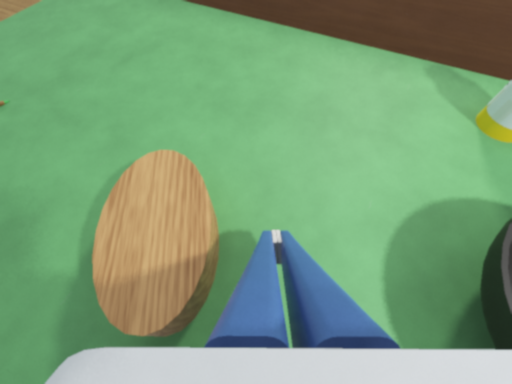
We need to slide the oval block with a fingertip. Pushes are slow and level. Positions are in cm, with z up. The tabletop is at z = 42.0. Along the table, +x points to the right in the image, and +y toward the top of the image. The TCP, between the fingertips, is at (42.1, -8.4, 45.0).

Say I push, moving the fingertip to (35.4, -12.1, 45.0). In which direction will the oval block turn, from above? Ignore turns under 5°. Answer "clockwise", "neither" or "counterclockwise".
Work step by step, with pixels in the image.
The push goes from (275, 240) to (163, 301).
In the image, it goes mostly left.
The center of mass is at (163, 234). Projected to the push's height, it's at (158, 228).
The push's line passes below the center of mass.
Pushing left, below the center of mass, turns it clockwise.
Answer: clockwise

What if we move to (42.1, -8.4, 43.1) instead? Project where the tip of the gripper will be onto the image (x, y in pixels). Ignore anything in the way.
(274, 249)

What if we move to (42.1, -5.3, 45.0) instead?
(273, 198)

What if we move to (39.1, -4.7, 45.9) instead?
(231, 186)

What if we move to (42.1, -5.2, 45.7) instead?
(274, 192)
